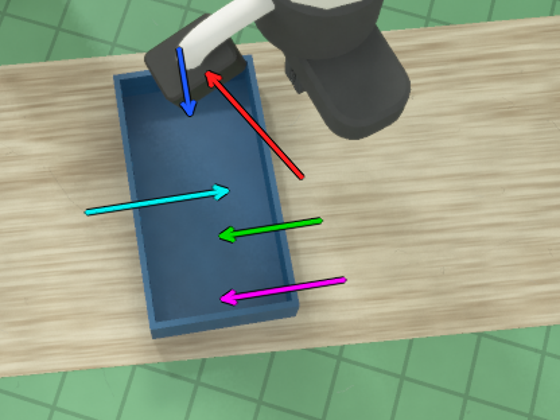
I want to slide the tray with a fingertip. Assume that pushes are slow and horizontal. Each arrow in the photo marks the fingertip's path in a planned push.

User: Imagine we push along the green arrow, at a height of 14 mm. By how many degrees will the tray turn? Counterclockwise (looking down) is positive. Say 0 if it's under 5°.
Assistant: -18
